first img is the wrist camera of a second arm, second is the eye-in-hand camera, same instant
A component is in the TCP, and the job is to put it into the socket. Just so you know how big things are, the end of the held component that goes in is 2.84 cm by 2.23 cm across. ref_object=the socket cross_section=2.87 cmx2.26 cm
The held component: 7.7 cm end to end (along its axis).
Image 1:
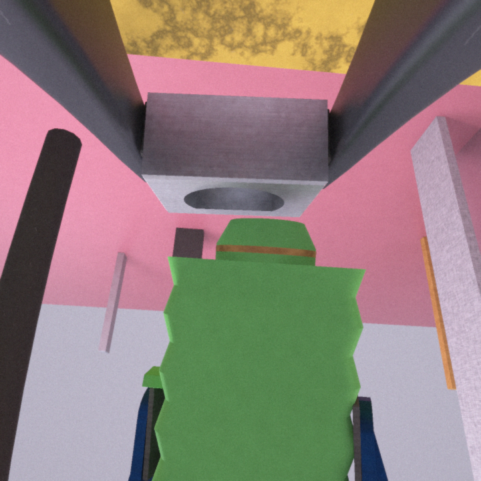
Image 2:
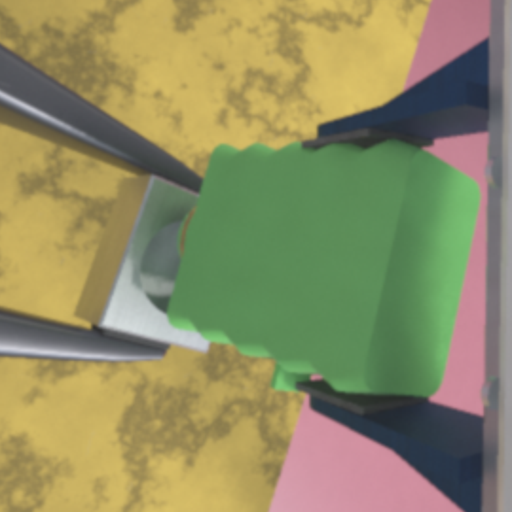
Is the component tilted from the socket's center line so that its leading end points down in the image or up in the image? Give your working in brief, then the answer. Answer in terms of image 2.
Leading end at (209, 239)
50 mm back along its center line: (332, 260)
If it were straight, that would be at (318, 246)
The difference has a component of 11.7 px down in the image
At about 4.34 px/mm, that's 11.7 / 4.34 = 2.7 mm
Its rear end leans asin(2.7 / 50) = 3° that way, so its leading end points up in the image
Final answer: Up
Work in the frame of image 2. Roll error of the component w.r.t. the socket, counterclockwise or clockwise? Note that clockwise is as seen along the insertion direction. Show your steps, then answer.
Across its leading end, its midline runs from (199, 274) to (218, 204)
Matched to the socket, that would run from (197, 274) to (220, 205)
So it's rolled about 4° counterclockwise
Final answer: Counterclockwise
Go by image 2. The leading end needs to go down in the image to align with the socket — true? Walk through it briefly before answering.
Leading end at (209, 239), socket at (186, 268)
Gap along the axis ≈ 5.3 mm
Pushed straight in, it lands at (200, 238)
Its miss has a component of 31.3 px up in the image
Scale that way ≈ 3.38 px/mm
Offset = 31.3 / 3.38 = 9.3 mm
Final answer: Yes
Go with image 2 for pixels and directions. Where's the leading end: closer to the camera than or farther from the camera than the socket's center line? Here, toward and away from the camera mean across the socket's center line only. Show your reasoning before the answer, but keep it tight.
Image 2: leading end at (209, 239), socket at (186, 268)
Image 1: leading end at (267, 223), socket at (234, 202)
Let g be the gap along the axis, d the offset away from image 2's camera, and s the offset downward in image 2
s ≈ -9.3 mm
In image 2 it looks 4.8 mm out along the axis: 0.46 g + 0.88 d + 0.05 s = 4.8
In image 1 it looks 5.4 mm out along the axis: 0.96 g + 0.26 d + 0.06 s = 5.4
Solving: g = 5.3 mm, d = 3.2 mm
Final answer: Farther
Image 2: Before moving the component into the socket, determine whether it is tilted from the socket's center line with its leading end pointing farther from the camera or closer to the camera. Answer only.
Closer
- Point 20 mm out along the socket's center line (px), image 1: (231, 272)
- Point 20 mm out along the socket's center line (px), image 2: (221, 274)
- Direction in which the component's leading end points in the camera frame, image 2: [-0.70, -0.07, 0.71]
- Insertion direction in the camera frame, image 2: [-0.64, 0.00, 0.77]
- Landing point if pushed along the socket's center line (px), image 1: (267, 205)
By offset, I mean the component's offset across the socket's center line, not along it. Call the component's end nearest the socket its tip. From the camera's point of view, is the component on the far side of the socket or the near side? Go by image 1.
The far side
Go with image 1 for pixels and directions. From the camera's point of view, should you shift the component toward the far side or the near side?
The near side
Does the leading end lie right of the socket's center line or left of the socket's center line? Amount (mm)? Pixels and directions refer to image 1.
Right, 9.7 mm
